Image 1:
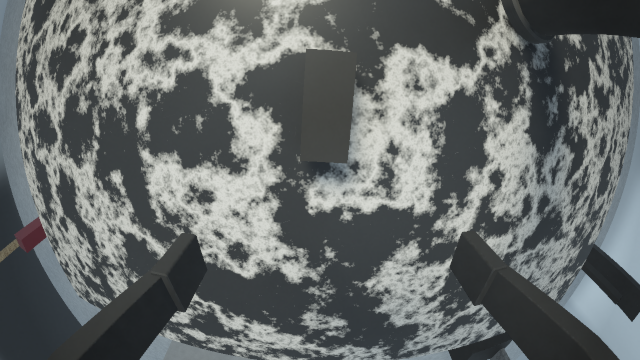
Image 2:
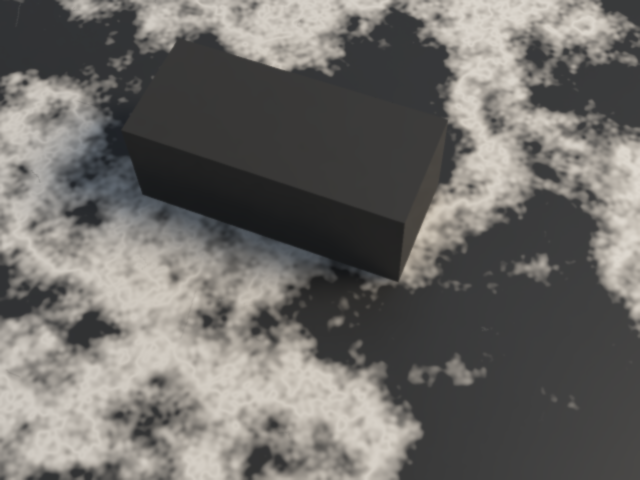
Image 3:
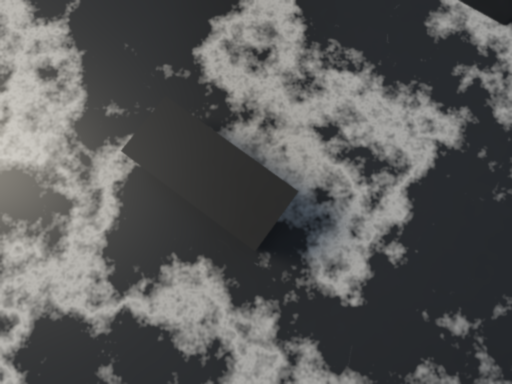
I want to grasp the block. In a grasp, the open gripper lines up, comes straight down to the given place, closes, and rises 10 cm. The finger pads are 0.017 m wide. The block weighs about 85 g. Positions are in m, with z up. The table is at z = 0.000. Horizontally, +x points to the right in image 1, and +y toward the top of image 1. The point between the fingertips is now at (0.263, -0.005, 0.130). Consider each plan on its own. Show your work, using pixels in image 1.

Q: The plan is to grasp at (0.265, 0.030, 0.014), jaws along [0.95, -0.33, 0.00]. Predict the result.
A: Open fingertips: (263, 104) and (387, 146)
Their height above the table: 0.014 m
Way in: clear.
The fingers overlap it by 0.019 m from their tips.
Width at the pads: 0.041 m
Once gripped, the pads press on it about 5° from head-on.
Weight: about 85 g
Center of mass: (326, 105), 0.015 m horizontally from the middle of where it's gripped
The pads can hold that.
Answer: It's held firmly, and lifts cleanly.

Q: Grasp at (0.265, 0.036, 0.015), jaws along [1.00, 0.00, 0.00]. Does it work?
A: Open fingertips: (260, 119) and (392, 120)
Their height above the table: 0.015 m
Way in: clear.
The fingers overlap it by 0.018 m from their tips.
Width at the pads: 0.035 m
Once gripped, the pads press on it head-on.
Weight: about 85 g
Center of mass: (326, 105), 0.010 m horizontally from the middle of where it's gripped
The pads can hold that.
Answer: Yes

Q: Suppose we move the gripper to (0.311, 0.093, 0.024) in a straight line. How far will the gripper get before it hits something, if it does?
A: Path of the gripper's tip: (332, 259) to (390, 48)
Height above the table: 0.130 m to 0.024 m
After 0.141 m, a finger hits the block at (306, 48).
Answer: About 0.141 m

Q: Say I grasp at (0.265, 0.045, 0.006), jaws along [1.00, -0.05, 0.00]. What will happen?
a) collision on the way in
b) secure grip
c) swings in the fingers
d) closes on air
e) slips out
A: Open fingertips: (262, 103) and (390, 111)
Their height above the table: 0.006 m
Way in: clear.
The fingers overlap it by 0.027 m from their tips.
Width at the pads: 0.035 m
Once gripped, the pads press on it head-on.
Weight: about 85 g
Center of mass: (326, 105), 0.001 m horizontally from the middle of where it's gripped
The pads can hold that.
Answer: b

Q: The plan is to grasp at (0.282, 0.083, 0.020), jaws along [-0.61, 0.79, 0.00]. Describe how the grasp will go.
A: Open fingertips: (307, 6) and (391, 114)
Their height above the table: 0.020 m
Way in: clear.
The fingers overlap it by 0.013 m from their tips.
They meet a corner or a slope.
That's too steep for friction to hold.
Answer: It slips out as the fingers close.

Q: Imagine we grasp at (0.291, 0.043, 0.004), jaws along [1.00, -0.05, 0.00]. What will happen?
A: Open fingertips: (293, 104) and (417, 115)
Their height above the table: 0.004 m
Way in: clear.
The fingers overlap it by 0.028 m from their tips.
Width at the pads: 0.035 m
Once gripped, the pads press on it head-on.
Weight: about 85 g
Center of mass: (326, 105), 0.001 m horizontally from the middle of where it's gripped
The pads can hold that.
Answer: It's held firmly, and lifts cleanly.

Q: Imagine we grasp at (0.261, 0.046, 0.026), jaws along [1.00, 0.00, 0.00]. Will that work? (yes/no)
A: Open fingertips: (251, 107) and (393, 108)
Their height above the table: 0.026 m
Way in: clear.
The fingers overlap it by 0.006 m from their tips.
Width at the pads: 0.035 m
Once gripped, the pads press on it head-on.
Weight: about 85 g
Center of mass: (326, 105), 0.001 m horizontally from the middle of where it's gripped
The pads can hold that.
Answer: yes
